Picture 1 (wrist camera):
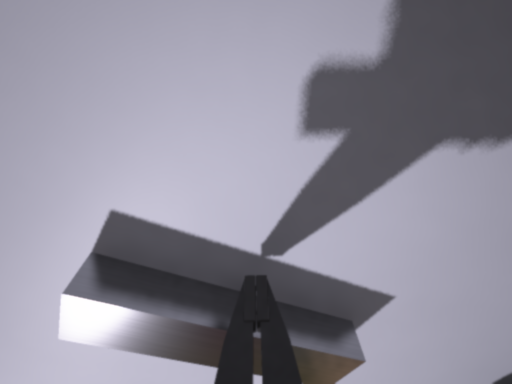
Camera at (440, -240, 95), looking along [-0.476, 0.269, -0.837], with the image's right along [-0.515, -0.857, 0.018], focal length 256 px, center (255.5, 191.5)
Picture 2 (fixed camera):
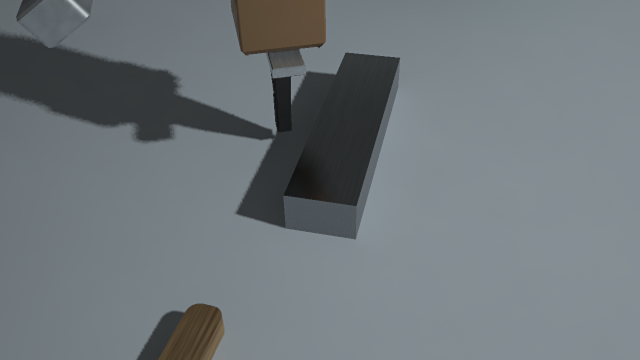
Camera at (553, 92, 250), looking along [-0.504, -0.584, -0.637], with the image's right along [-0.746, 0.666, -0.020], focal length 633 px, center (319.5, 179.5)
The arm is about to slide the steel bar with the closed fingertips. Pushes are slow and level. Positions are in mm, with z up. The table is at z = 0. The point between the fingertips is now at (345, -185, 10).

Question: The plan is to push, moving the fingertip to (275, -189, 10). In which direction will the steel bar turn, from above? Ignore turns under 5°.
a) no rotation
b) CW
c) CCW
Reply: b
